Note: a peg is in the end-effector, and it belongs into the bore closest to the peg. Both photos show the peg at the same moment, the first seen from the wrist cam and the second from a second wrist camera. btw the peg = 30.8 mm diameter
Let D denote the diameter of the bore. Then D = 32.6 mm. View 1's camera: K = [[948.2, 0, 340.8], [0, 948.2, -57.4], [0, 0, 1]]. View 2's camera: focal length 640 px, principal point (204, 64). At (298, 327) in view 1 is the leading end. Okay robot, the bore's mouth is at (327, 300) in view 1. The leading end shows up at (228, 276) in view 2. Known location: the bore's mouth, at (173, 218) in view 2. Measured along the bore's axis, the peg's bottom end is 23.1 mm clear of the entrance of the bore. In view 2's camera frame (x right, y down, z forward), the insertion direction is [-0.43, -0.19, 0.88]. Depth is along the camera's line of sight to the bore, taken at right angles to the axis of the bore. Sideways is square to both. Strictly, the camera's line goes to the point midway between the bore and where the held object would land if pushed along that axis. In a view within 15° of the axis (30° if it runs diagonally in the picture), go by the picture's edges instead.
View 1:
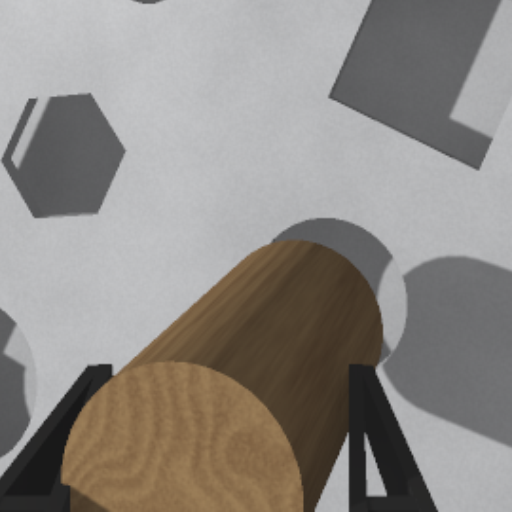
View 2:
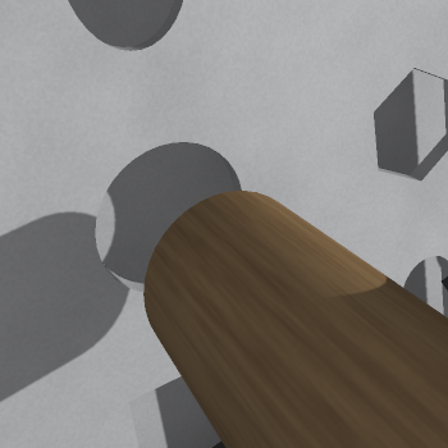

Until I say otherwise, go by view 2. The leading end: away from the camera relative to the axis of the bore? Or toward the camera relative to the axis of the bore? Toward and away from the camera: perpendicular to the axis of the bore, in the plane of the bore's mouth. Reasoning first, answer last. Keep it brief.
View 2: leading end at (228, 276), bore at (173, 218)
View 1: leading end at (298, 327), bore at (327, 300)
Let g be the gap along the axis, d the offset away from view 2's camera, and s the offset to the right in view 2
s ≈ 0.0 mm
In view 2 it looks 13.7 mm out along the axis: 0.55 g + 0.83 d = 13.7
In view 1 it looks 6.8 mm out along the axis: 0.33 g - 0.66 d + 0.68 s = 6.8
Solving: g = 23.1 mm, d = 1.2 mm
Answer: away
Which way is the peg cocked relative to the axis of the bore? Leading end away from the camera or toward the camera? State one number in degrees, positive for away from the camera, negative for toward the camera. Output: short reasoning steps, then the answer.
If it were straight, the peg would be seen about 40° from end-on
It's seen about 37° from end-on
Its tail end leans 40 - 37 = 3° toward the camera, so its leading end points away from the camera
Answer: 3
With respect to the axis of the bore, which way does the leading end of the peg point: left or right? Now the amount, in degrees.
0°
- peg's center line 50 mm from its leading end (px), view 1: (200, 463)
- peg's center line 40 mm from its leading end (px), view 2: (377, 431)
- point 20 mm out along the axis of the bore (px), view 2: (217, 264)
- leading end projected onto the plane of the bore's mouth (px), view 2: (176, 222)
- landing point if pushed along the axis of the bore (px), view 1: (327, 294)
